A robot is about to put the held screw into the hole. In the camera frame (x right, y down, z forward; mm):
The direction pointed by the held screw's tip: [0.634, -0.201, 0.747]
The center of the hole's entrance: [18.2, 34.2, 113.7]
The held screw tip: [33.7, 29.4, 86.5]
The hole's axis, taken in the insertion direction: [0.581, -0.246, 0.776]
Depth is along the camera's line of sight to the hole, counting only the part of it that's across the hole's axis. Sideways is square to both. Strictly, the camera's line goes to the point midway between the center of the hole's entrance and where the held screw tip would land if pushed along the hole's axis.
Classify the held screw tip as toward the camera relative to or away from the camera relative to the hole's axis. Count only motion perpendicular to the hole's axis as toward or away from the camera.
toward
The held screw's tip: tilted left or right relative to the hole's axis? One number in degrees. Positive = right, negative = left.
4
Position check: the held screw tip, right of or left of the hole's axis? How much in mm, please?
right, 19 mm
